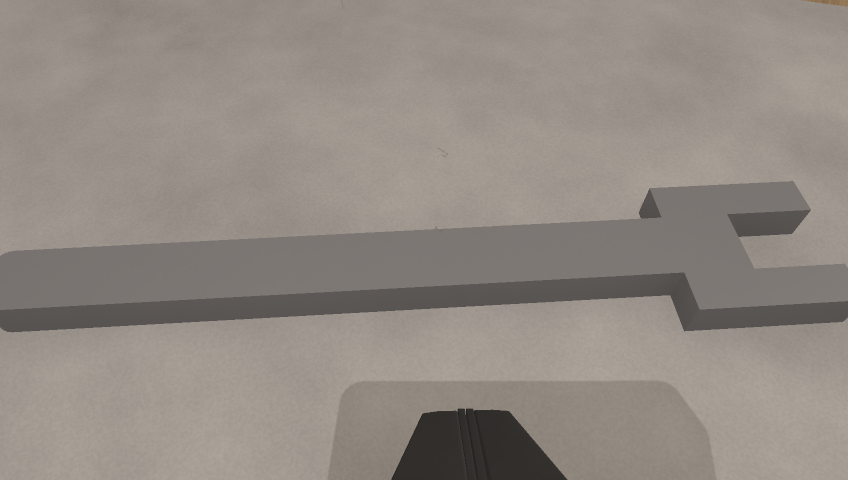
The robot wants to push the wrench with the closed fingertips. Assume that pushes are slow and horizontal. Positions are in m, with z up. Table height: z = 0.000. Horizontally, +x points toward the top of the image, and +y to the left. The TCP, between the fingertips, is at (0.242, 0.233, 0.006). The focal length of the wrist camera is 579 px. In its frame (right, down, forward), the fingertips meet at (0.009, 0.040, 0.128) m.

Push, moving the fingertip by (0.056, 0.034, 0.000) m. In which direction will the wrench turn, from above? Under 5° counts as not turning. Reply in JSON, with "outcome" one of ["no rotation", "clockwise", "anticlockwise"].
{"outcome": "clockwise"}
